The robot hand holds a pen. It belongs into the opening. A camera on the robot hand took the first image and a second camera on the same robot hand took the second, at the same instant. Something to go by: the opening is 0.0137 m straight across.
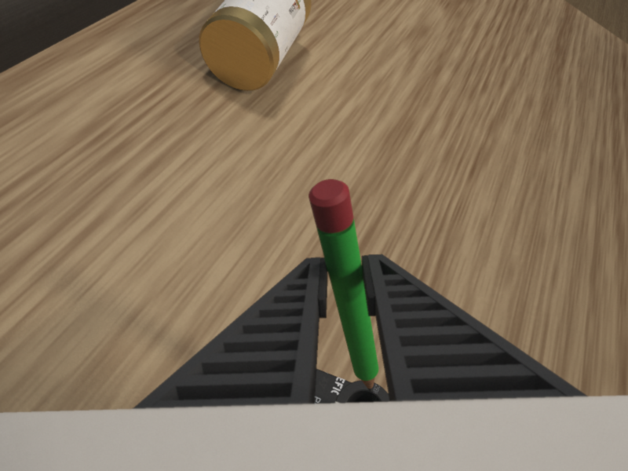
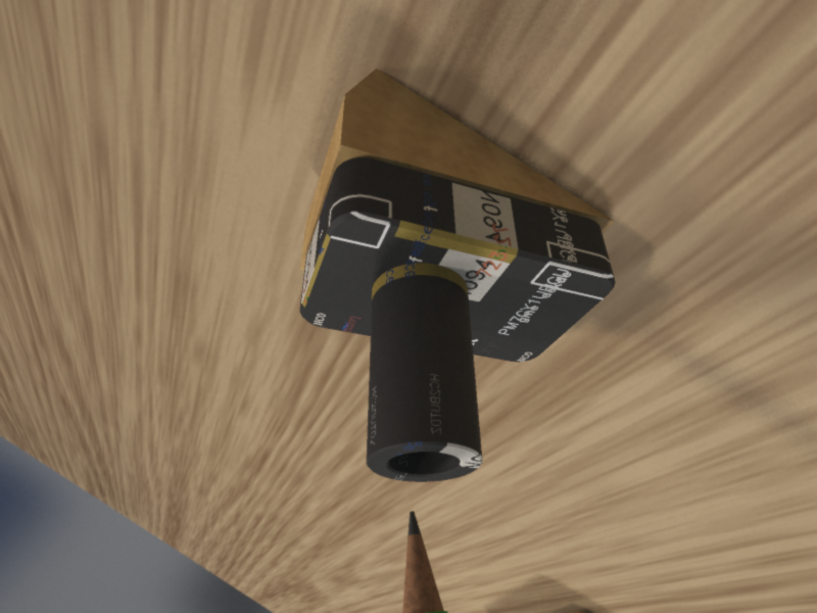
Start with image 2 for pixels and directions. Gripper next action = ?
Swing the pen's back end 5.9° to the left and 2.6° toward the viewer, pivoting on its leading end. Move the pen 2.5 mm to the right and 4.0 mm toward the viewer. Then push it straight in.
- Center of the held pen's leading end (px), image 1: [370, 390]
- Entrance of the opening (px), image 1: [363, 408]
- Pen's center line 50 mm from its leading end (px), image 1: [354, 313]
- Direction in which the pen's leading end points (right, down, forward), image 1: [0.19, 0.68, 0.71]
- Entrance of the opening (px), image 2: [424, 464]
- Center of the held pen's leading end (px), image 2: [411, 511]
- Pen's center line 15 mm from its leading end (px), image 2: [421, 601]
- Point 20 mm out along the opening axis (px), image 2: [427, 581]
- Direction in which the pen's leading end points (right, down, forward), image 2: [-0.11, -0.84, 0.52]
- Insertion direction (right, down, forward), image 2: [-0.01, -0.83, 0.56]
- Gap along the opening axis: 7.5 mm
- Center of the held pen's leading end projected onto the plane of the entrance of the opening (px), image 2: [411, 471]
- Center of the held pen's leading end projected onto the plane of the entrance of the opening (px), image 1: [370, 398]
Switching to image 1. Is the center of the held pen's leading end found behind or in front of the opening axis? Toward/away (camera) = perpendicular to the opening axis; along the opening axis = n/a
Behind
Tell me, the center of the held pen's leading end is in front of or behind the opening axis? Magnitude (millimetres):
Behind, 4.1 mm
